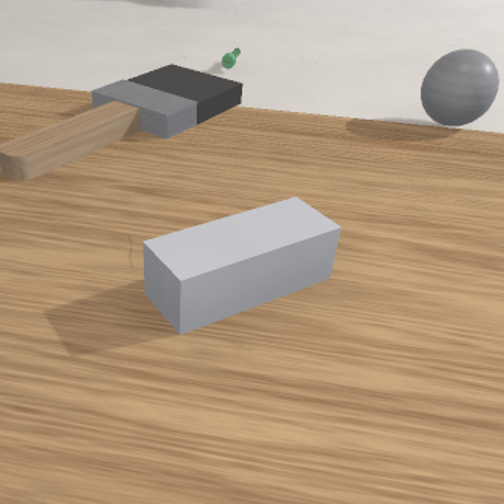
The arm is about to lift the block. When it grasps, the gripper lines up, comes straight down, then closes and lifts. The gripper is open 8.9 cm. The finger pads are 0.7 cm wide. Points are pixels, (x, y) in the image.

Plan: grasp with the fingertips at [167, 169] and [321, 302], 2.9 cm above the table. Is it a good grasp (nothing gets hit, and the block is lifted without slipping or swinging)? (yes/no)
no
